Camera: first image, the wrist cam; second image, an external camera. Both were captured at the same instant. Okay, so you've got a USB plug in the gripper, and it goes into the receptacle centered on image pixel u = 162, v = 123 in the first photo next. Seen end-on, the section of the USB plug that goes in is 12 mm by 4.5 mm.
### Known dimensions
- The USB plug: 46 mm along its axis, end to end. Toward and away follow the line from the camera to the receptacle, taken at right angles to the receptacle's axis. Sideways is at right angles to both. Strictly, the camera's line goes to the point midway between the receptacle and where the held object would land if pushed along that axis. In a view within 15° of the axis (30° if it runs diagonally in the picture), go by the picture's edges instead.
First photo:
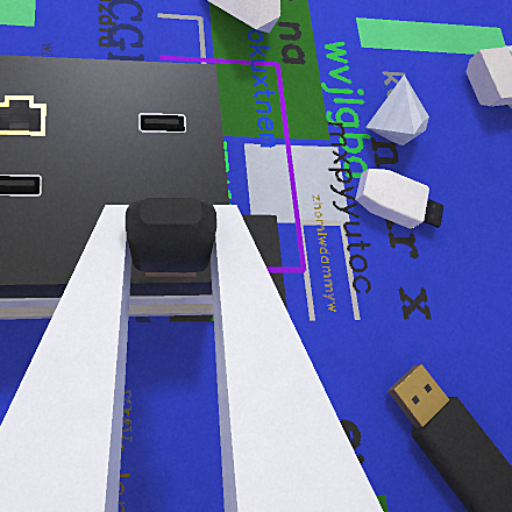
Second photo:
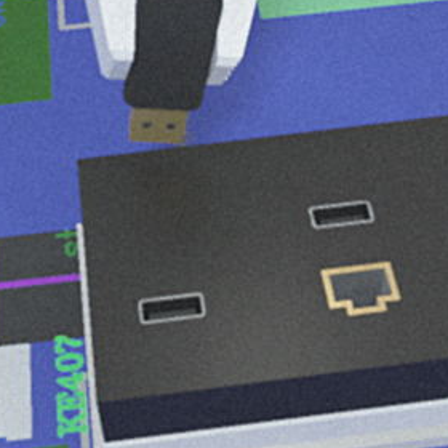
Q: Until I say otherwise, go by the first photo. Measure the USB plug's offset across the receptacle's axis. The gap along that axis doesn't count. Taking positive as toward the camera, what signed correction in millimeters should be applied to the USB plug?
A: -36.1 mm

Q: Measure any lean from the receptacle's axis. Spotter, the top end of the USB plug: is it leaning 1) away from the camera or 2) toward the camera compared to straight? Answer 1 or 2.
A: 2

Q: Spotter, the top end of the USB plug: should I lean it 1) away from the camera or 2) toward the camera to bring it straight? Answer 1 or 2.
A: 1

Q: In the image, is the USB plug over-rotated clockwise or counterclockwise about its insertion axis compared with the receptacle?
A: clockwise

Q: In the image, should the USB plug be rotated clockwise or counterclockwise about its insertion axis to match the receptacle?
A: counterclockwise

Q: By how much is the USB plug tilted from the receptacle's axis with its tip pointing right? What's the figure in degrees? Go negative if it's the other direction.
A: 9

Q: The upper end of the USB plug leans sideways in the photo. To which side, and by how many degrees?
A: Left, 9°
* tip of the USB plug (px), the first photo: (170, 267)
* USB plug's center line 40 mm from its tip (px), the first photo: (170, 220)
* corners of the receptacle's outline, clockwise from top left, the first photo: (140, 114), (183, 115), (185, 131), (140, 130)
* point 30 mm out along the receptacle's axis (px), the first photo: (184, 71)
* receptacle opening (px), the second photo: (171, 308)
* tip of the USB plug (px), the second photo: (155, 136)
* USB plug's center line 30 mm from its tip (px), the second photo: (173, 36)
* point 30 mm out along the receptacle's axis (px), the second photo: (163, 217)
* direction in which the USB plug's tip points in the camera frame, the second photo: [-0.14, 0.68, 0.72]
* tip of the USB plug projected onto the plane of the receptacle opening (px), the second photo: (156, 156)
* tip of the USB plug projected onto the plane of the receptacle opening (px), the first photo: (165, 273)
